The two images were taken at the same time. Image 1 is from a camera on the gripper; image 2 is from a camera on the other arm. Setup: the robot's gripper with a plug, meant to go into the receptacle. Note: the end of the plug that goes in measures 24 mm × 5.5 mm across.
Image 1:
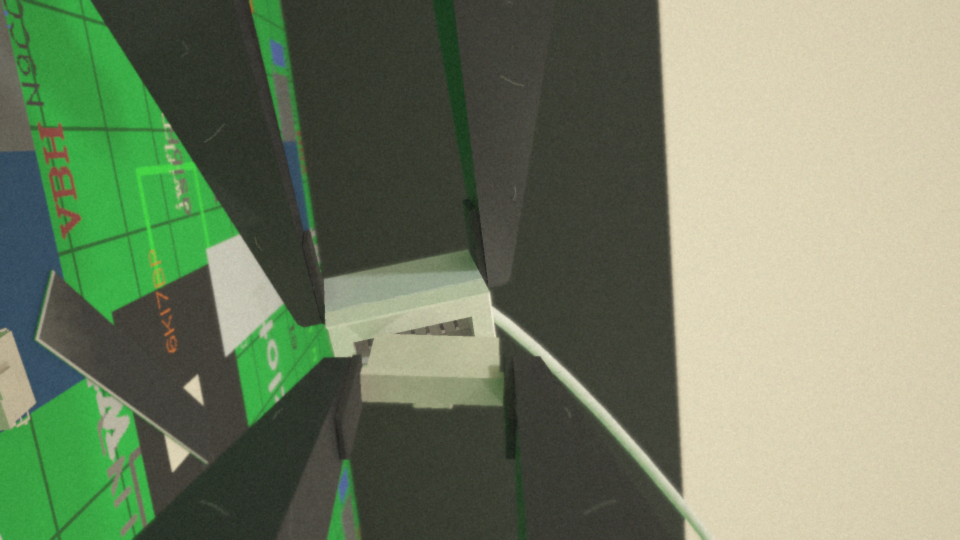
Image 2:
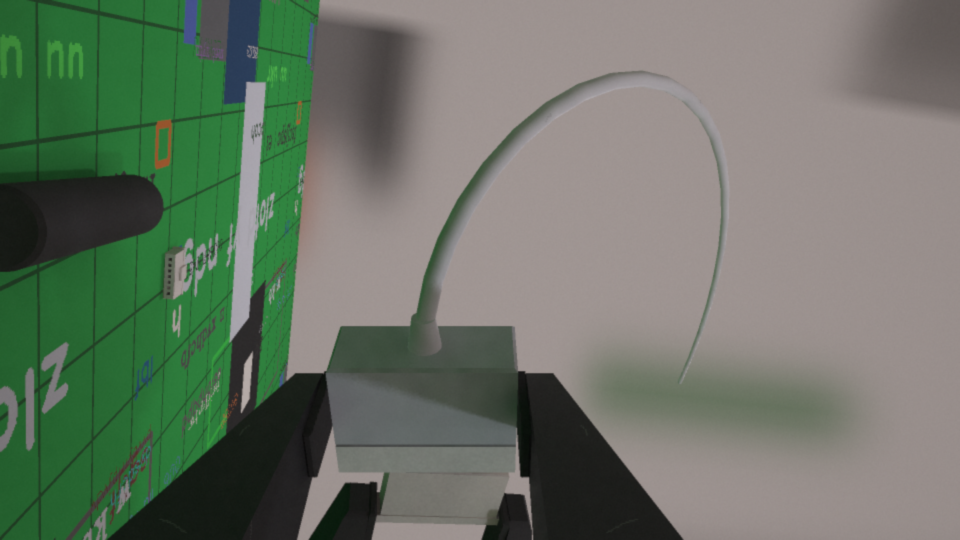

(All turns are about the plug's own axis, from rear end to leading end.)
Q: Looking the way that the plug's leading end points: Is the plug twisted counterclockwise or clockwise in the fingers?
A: clockwise
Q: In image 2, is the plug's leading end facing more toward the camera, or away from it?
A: toward
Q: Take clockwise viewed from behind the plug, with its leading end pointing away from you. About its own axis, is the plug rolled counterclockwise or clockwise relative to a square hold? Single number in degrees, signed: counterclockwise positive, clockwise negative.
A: -2
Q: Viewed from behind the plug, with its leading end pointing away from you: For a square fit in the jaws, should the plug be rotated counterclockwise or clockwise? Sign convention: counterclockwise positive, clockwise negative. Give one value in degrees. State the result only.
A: 2
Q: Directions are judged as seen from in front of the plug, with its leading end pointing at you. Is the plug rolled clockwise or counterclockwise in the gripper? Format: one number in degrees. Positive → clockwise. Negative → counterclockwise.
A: -2
